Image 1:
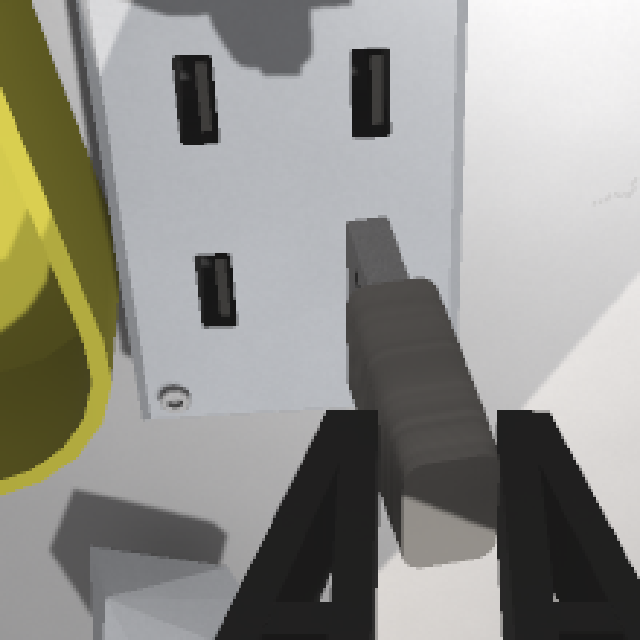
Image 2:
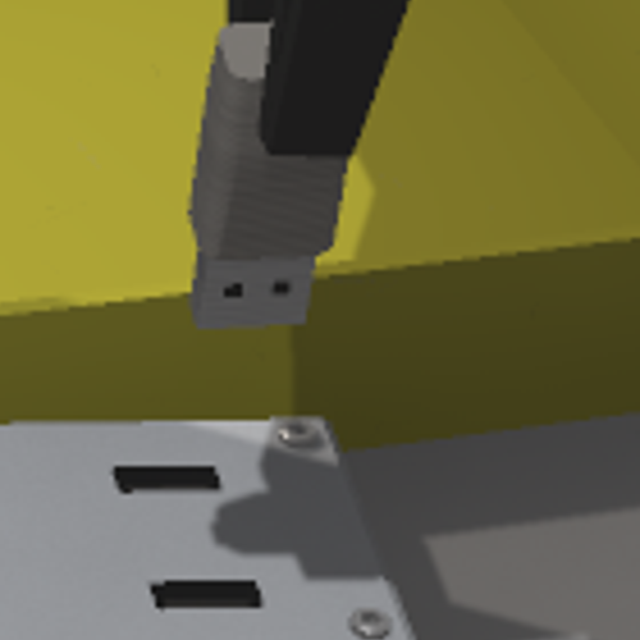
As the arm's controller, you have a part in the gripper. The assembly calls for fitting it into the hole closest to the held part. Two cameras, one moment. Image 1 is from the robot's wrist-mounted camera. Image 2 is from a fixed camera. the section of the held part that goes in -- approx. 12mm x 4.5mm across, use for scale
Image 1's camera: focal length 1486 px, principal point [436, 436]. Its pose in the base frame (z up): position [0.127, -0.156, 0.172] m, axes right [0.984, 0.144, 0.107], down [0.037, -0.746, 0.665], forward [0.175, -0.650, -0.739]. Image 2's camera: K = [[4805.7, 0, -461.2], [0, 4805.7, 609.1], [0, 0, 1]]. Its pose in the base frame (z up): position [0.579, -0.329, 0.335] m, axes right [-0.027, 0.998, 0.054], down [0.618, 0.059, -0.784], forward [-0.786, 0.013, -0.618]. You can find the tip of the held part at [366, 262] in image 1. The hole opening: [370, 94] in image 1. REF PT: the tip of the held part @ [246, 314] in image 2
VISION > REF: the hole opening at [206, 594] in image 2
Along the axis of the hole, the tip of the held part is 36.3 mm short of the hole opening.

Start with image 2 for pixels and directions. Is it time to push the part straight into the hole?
Not yet. Swing the part's tail end 8° to the far side, pivoting on its tip. Move the part 1.0 mm right and 2.9 mm to the near side. Then guide it straight in.
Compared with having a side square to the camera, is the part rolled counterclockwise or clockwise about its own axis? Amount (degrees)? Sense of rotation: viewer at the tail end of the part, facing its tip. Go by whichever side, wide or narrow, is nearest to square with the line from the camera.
Counterclockwise, 18°
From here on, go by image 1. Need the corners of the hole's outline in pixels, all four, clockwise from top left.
[349, 49], [390, 47], [390, 136], [352, 138]
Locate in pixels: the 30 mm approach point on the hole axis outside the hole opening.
[390, 227]
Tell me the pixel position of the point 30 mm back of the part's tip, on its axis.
[432, 458]
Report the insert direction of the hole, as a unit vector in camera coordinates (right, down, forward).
[-0.11, -0.66, 0.74]
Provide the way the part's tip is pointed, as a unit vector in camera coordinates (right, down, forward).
[-0.24, -0.69, 0.68]
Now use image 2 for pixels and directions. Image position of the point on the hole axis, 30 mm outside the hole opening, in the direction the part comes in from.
[245, 378]
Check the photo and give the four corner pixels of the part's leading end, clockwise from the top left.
[188, 303], [296, 297], [305, 325], [196, 331]
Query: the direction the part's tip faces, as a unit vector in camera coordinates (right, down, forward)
[-0.01, 0.69, 0.72]
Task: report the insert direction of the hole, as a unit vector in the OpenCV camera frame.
[-0.05, 0.78, 0.62]
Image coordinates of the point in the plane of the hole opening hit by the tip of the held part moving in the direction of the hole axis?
[200, 577]
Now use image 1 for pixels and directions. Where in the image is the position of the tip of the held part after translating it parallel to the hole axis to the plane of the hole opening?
[346, 95]
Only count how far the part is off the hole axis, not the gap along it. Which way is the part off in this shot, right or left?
It's off to the left.
